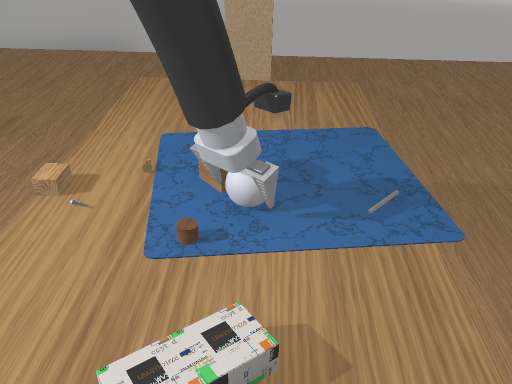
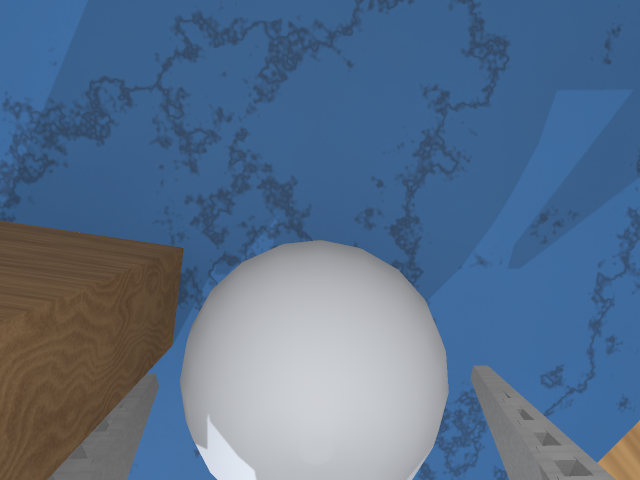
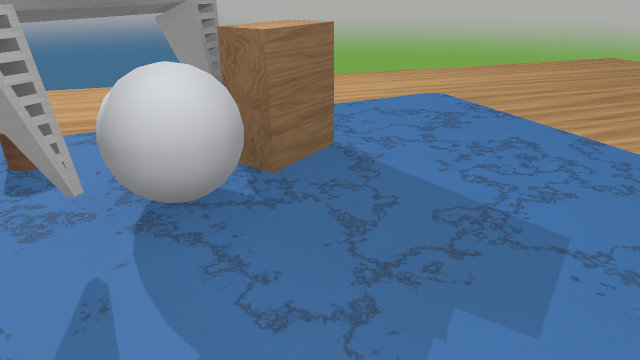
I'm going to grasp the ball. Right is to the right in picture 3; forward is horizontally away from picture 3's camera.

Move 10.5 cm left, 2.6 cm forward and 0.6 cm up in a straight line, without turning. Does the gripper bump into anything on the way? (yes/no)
no
